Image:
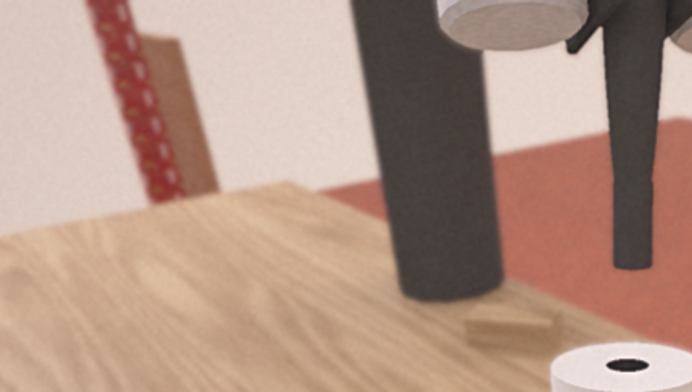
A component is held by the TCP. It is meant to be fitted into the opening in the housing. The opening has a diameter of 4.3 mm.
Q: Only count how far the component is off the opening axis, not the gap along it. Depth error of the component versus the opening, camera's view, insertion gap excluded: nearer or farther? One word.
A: farther
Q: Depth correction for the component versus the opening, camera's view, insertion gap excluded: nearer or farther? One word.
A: nearer
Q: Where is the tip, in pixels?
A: [632, 266]
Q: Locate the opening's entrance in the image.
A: [627, 365]
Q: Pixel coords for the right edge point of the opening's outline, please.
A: [649, 365]
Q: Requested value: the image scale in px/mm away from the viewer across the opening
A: 3.3
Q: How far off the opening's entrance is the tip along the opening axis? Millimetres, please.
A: 10 mm
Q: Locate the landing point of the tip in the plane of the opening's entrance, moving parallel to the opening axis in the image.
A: [632, 362]
